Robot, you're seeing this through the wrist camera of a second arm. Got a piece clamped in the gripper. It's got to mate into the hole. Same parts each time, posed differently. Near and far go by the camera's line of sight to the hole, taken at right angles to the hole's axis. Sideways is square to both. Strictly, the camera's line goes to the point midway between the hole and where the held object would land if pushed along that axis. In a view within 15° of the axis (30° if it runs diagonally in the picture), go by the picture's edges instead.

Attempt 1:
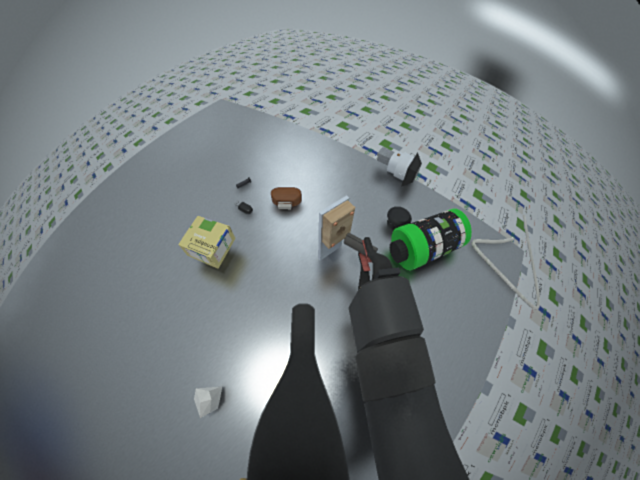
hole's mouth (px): x=340, y=231
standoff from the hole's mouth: 8.3 mm

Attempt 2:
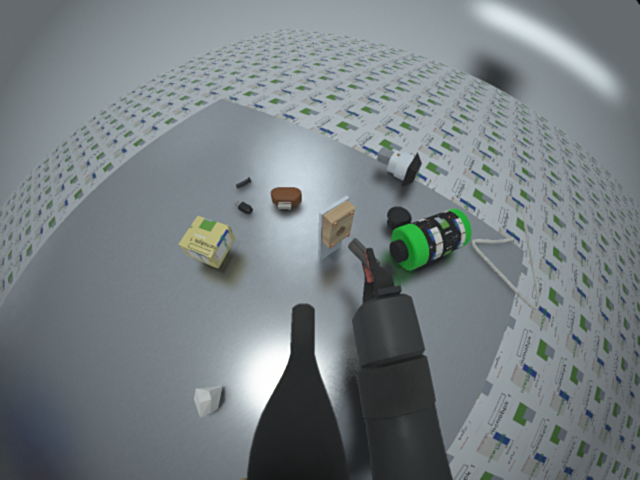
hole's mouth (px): x=340, y=231
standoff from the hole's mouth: 20.3 mm

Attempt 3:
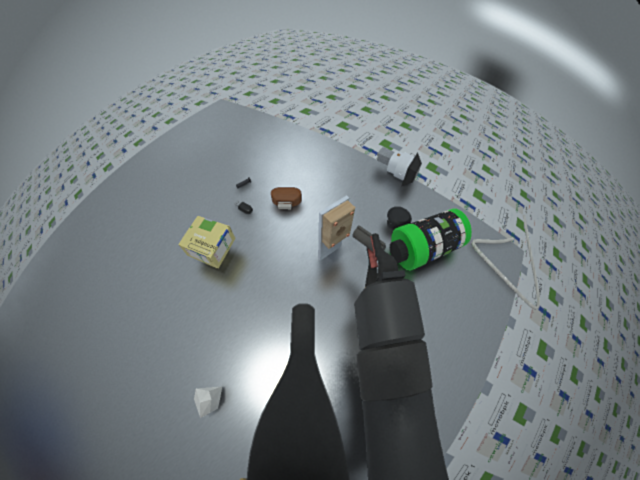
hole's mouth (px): x=340, y=231
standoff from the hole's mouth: 11.9 mm

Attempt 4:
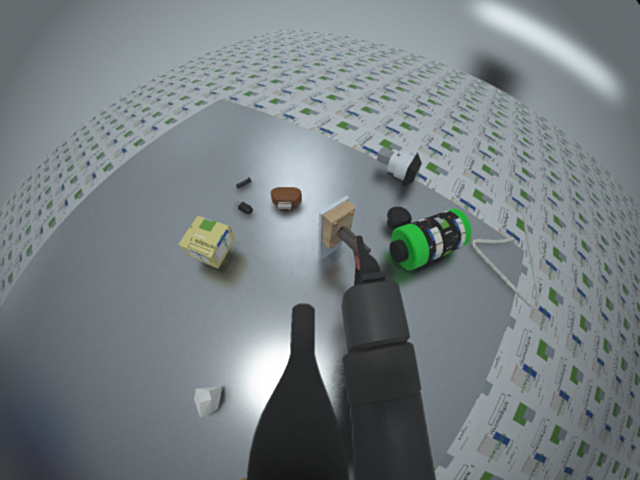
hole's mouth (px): x=340, y=231
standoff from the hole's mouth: 2.9 mm
